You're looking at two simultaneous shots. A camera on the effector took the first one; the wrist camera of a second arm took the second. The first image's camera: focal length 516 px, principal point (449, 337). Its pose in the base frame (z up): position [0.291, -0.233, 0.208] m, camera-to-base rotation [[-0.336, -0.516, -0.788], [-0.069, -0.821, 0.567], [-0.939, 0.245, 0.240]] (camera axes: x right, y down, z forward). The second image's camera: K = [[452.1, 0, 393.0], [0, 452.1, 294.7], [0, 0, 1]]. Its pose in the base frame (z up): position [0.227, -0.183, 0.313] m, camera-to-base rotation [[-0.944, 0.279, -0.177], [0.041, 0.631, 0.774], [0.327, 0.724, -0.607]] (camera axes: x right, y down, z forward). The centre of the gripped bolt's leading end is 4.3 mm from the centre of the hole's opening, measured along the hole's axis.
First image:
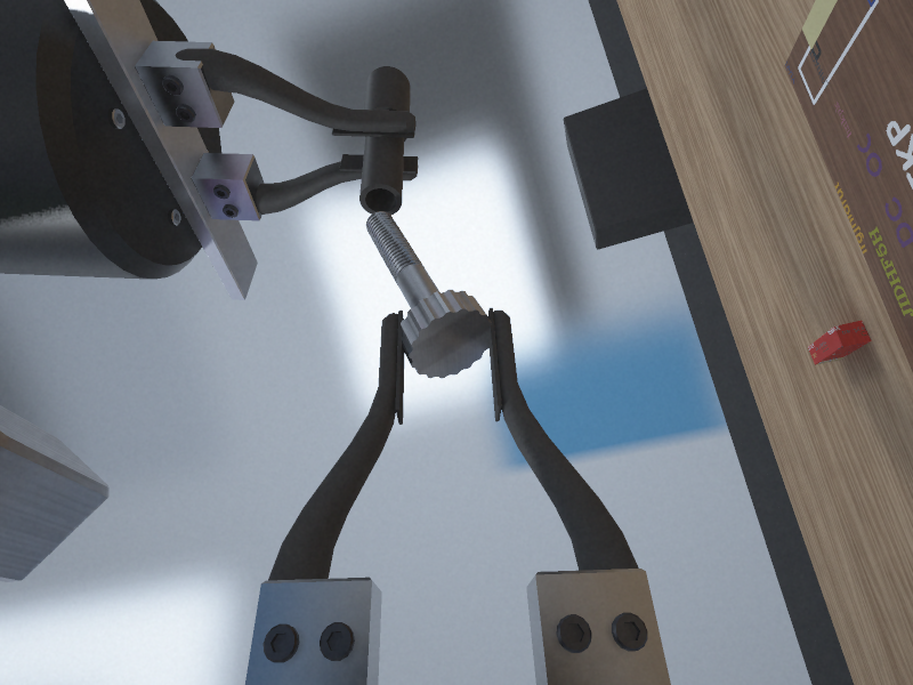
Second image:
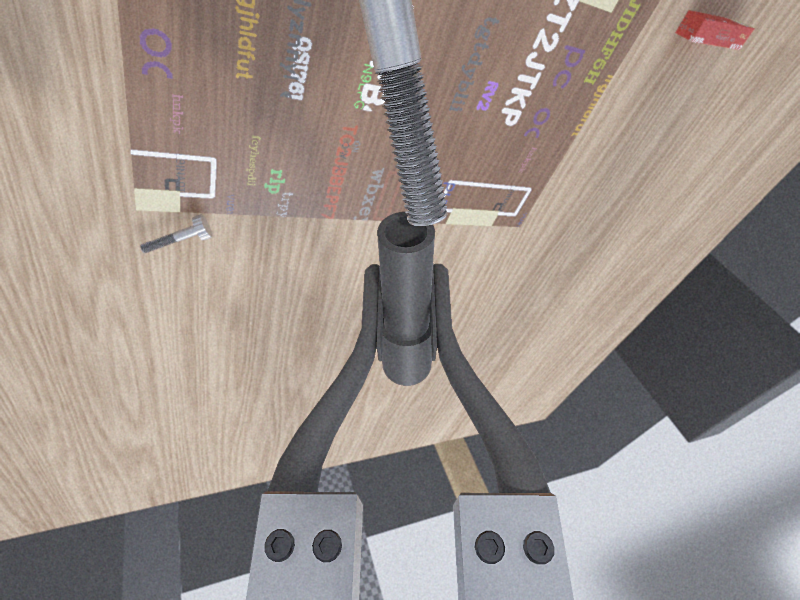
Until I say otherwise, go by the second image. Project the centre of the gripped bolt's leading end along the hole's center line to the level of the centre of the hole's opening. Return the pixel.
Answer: (427, 233)

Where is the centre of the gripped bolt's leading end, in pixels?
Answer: (427, 217)

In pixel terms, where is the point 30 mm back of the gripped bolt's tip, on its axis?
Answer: (393, 41)

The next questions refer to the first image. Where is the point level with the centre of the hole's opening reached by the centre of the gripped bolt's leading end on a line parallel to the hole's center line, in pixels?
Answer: (380, 212)

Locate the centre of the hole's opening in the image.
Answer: (380, 200)

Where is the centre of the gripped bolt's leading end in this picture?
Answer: (379, 223)

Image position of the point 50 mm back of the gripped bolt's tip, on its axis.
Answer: (449, 340)

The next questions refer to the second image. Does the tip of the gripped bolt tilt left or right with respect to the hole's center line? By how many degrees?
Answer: right, 12.1°

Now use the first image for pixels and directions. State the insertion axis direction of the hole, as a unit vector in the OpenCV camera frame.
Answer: [-0.03, -0.83, 0.56]

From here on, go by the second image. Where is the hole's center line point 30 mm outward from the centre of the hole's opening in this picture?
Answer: (405, 85)

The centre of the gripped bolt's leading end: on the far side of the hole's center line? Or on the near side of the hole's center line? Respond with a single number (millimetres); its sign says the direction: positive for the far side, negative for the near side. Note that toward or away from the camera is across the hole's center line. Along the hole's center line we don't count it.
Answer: -1

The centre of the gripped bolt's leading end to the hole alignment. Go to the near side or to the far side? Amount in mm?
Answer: far side, 1 mm

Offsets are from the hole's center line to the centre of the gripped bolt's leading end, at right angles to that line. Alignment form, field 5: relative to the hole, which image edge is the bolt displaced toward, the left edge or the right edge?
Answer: Right edge

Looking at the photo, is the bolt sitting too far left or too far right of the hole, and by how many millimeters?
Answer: Too far right, 4 mm

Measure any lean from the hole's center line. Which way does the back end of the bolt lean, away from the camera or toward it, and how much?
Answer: Away from the camera, 21.2 degrees.

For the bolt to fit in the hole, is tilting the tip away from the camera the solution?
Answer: Yes

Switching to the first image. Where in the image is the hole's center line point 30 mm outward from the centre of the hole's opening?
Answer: (375, 286)

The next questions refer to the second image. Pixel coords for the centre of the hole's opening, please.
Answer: (406, 231)
